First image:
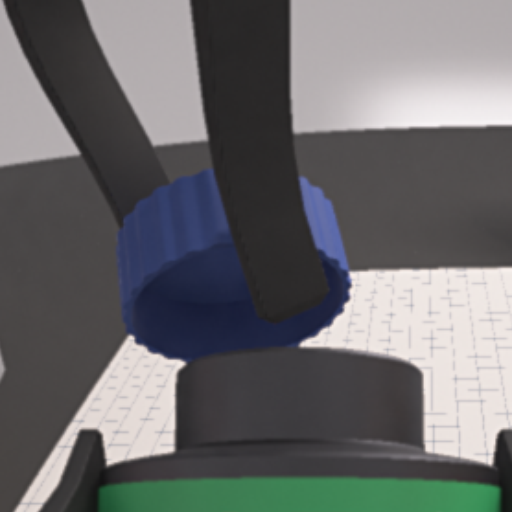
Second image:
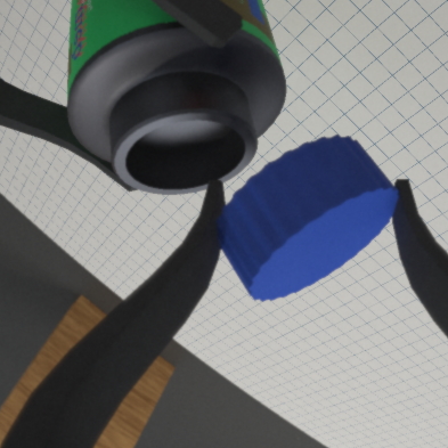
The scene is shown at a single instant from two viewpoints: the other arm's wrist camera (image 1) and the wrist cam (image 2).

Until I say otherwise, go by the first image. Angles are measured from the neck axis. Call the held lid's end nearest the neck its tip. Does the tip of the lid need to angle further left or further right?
Further left

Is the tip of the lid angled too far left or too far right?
Too far right

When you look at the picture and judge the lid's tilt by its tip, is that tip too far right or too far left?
The tip is too far right.

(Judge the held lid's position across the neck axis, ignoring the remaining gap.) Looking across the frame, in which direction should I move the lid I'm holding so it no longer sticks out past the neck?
To the right.

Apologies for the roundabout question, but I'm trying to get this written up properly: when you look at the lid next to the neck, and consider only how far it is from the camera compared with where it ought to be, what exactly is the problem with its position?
It's too far from the camera

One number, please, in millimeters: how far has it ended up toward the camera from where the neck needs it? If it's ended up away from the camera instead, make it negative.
-24 mm

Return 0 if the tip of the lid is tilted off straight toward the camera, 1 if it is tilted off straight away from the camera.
0

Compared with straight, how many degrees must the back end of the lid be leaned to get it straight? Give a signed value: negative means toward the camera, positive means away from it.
-15.9°
